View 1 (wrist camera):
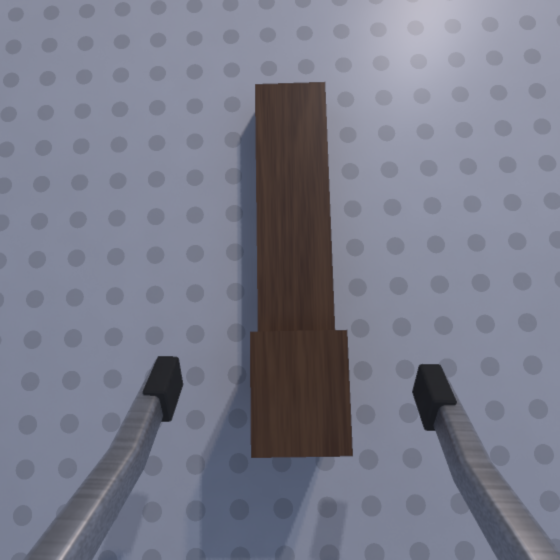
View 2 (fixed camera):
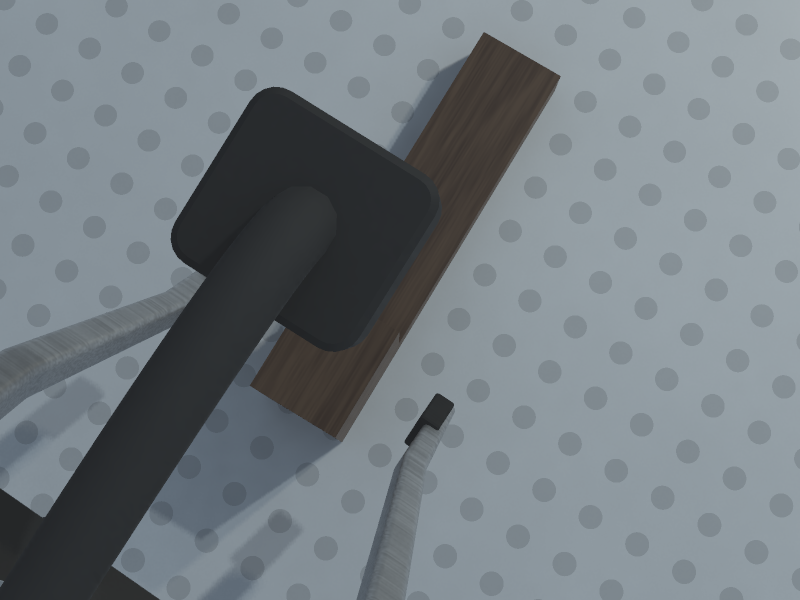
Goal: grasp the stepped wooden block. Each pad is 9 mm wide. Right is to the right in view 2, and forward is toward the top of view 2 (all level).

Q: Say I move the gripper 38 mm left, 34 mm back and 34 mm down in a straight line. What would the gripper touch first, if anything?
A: Nothing
